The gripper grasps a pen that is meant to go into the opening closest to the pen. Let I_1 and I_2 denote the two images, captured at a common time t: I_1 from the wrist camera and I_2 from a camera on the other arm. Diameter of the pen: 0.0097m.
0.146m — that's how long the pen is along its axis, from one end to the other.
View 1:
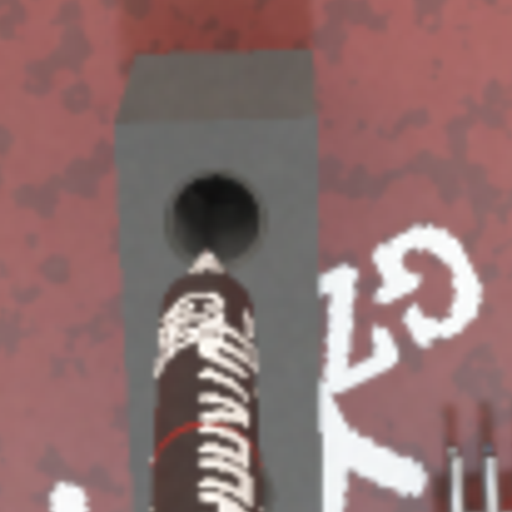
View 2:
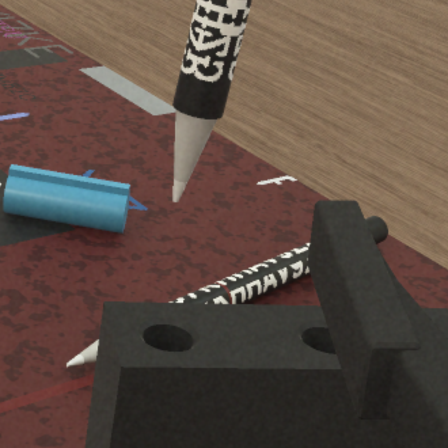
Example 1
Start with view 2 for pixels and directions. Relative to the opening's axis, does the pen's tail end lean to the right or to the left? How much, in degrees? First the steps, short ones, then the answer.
Leading end at (175, 201)
30 mm back along its center line: (211, 54)
If it were straight, that would be at (198, 54)
The difference has a component of 12.3 px to the right
At about 5.49 px/mm, that's 12.3 / 5.49 = 2.2 mm
Its tail end leans asin(2.2 / 30) = 4° that way, so its leading end points to the left
So: 4° right
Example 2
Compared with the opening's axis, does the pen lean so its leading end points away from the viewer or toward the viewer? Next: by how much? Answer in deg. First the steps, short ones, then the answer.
If it were straight, the pen would be seen about 64° from end-on
It's seen about 67° from end-on
Its tail end leans 67 - 64 = 3° away from the viewer, so its leading end points toward the viewer
So: 3° toward
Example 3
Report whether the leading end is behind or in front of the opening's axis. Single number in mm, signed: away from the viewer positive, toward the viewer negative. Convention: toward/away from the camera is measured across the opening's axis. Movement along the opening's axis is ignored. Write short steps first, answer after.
View 2: leading end at (175, 201), opening at (168, 334)
View 1: leading end at (207, 256), opening at (215, 221)
Let g be the gap along the axis, d the offset away from view 2's camera, and s the offset to the right in view 2
s ≈ -2.9 mm
In view 2 it looks 25.6 mm out along the axis: 0.84 g + 0.54 d = 25.6
In view 1 it looks -0.5 mm across the axis (right is positive): 0.99 d - 0.12 s = -0.5
Solving: g = 31.0 mm, d = -0.9 mm
So: -0.9
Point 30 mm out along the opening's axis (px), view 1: (208, 281)
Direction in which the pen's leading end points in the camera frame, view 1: [0.00, -0.51, 0.86]
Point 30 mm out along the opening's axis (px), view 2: (189, 206)
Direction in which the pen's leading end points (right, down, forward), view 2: [-0.18, 0.89, 0.42]
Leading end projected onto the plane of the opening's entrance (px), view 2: (154, 334)
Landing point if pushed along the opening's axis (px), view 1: (214, 196)
